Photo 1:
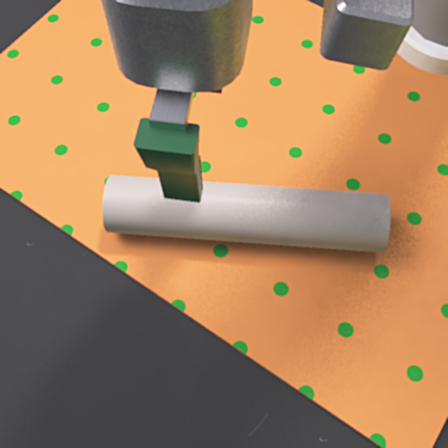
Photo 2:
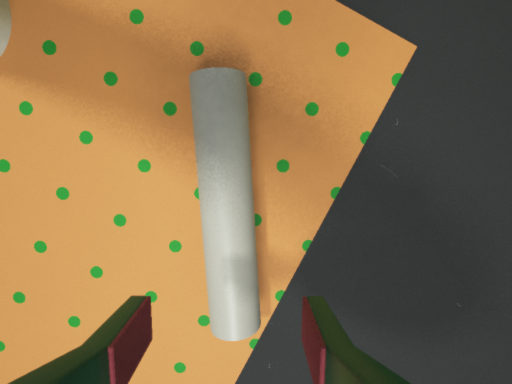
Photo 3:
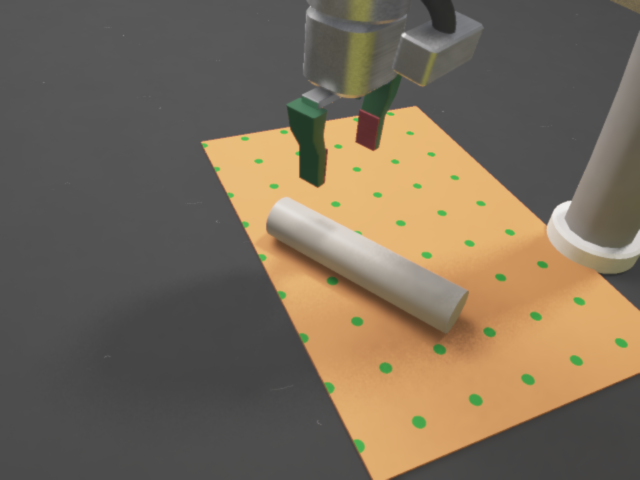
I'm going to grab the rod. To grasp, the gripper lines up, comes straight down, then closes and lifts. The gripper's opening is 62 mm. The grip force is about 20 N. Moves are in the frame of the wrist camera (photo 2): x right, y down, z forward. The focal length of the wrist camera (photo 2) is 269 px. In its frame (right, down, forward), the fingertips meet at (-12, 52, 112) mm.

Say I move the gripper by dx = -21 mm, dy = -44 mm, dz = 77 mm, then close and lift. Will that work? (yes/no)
no
